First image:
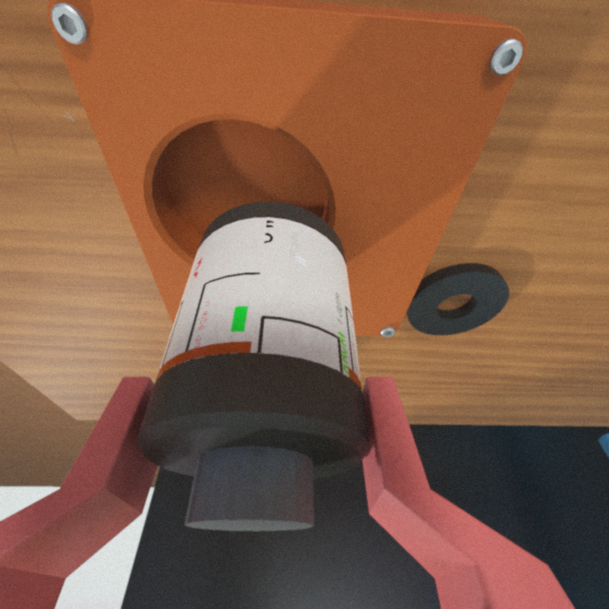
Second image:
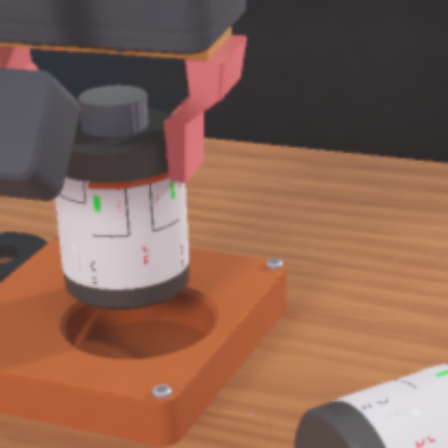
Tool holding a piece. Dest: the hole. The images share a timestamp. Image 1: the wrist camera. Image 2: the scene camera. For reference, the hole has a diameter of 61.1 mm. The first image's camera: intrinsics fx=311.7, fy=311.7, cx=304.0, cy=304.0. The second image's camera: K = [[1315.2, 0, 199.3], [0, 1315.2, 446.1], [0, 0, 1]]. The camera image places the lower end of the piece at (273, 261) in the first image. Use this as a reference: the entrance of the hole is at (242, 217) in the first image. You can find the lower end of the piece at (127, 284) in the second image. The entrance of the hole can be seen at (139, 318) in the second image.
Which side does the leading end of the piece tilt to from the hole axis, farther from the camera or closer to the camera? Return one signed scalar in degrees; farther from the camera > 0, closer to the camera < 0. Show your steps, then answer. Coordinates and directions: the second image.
If it were straight, the piece would be seen about 63° from end-on
It's seen about 65° from end-on
Its tail end leans 65 - 63 = 2° farther from the camera, so its leading end points closer to the camera
So: -2

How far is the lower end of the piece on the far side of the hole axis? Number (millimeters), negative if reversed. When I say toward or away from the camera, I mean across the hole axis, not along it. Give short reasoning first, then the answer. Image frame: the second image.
The second image: leading end at (127, 284), hole at (139, 318)
The first image: leading end at (273, 261), hole at (242, 217)
Let g be the gap along the axis, d the offset away from the second image's camera, and s the offset to the right in the second image
s ≈ -3.3 mm
In the second image it looks 14.7 mm out along the axis: 0.88 g + 0.47 d = 14.7
In the first image it looks 14.2 mm across the axis (right is positive): 0.72 d - 0.7 s = 14.2
Solving: g = 7.9 mm, d = 16.5 mm
So: 16.5

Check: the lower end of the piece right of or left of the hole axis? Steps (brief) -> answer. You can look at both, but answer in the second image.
Leading end at (127, 284), hole at (139, 318)
Gap along the axis ≈ 7.7 mm
Pushed straight in, it lands at (129, 300)
Its miss has a component of 8.0 px left
Scale that way ≈ 2.43 px/mm
Offset = 8.0 / 2.43 = 3.3 mm
So: left

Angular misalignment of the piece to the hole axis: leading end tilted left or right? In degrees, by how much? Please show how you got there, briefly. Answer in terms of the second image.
Leading end at (127, 284)
50 mm back along its center line: (118, 168)
If it were straight, that would be at (116, 170)
The difference has a component of 2.4 px right
At about 2.54 px/mm, that's 2.4 / 2.54 = 0.9 mm
Its tail end leans asin(0.9 / 50) = 1° that way, so its leading end points left
So: 1° left
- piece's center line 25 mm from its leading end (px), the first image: (268, 315)
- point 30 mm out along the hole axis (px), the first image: (229, 276)
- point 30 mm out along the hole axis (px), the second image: (132, 252)
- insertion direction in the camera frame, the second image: [0.06, 0.83, 0.56]
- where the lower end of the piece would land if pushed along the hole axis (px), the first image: (274, 248)

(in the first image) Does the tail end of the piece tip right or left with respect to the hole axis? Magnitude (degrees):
1° right

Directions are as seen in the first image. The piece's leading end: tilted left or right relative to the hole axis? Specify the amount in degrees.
1° left

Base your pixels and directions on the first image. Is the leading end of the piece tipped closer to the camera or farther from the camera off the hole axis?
closer
